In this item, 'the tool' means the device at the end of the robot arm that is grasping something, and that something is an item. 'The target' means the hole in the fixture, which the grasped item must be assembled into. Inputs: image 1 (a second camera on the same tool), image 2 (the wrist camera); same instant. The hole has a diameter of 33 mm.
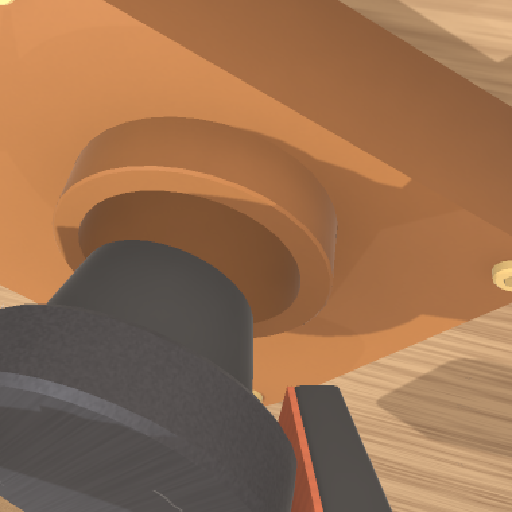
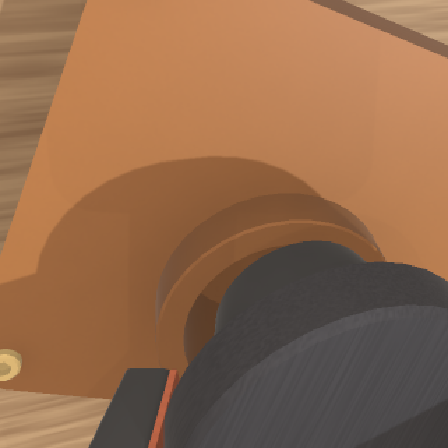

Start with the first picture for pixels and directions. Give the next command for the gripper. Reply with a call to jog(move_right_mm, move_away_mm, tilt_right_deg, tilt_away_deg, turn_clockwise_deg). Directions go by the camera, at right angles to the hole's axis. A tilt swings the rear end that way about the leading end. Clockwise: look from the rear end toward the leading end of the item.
jog(1.5, -6.0, 5, 3, 0)
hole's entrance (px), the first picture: (185, 264)
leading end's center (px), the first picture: (165, 300)
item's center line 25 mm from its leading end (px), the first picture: (100, 468)
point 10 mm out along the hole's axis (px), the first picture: (169, 326)
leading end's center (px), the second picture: (297, 308)
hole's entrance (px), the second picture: (284, 327)
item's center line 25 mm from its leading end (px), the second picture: (350, 436)
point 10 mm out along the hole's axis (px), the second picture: (295, 369)
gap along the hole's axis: 3 mm
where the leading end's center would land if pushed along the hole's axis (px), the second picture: (294, 296)
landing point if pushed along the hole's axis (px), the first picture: (170, 282)
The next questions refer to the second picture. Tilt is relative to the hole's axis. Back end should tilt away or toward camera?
toward
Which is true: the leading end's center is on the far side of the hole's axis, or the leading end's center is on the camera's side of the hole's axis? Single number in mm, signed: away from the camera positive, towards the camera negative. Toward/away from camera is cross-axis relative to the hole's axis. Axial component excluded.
-5
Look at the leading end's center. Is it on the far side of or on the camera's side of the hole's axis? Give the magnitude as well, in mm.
camera's side, 5 mm
